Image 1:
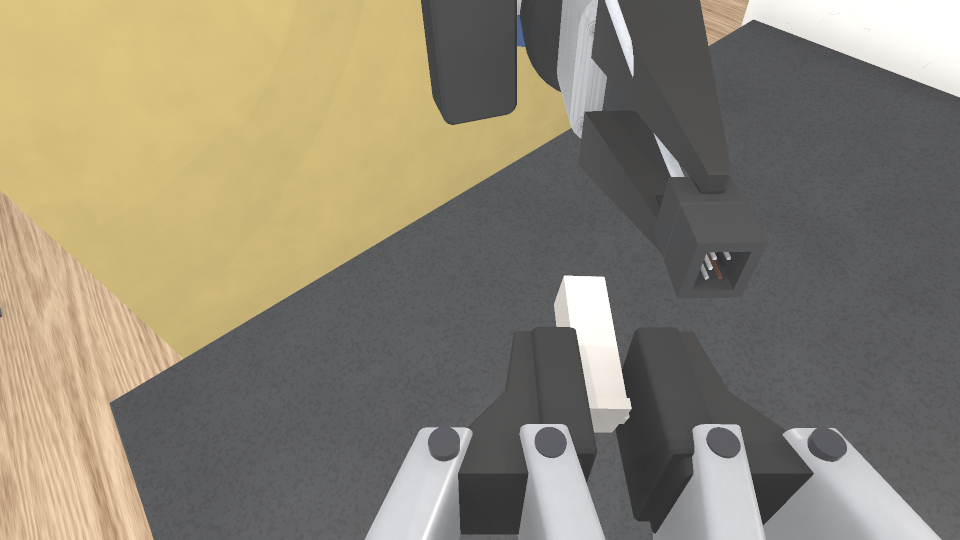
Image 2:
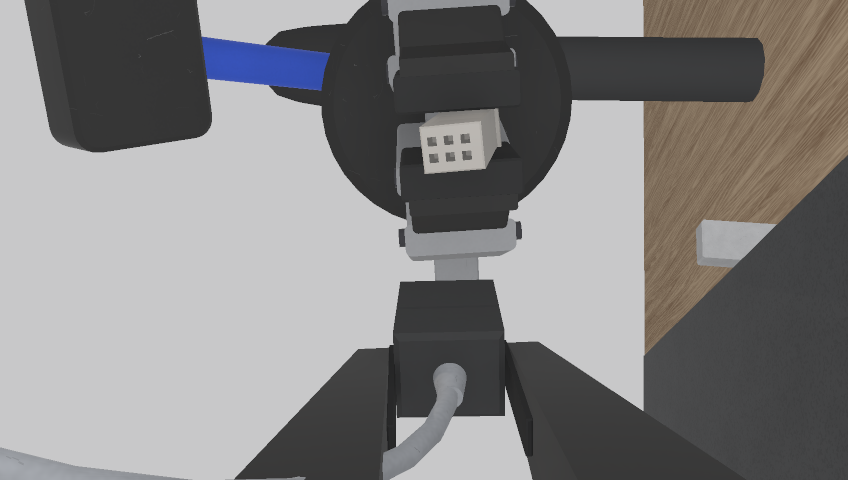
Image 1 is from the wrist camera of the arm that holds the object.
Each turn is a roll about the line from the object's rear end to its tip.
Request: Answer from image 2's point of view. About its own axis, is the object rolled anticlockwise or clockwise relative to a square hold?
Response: anticlockwise
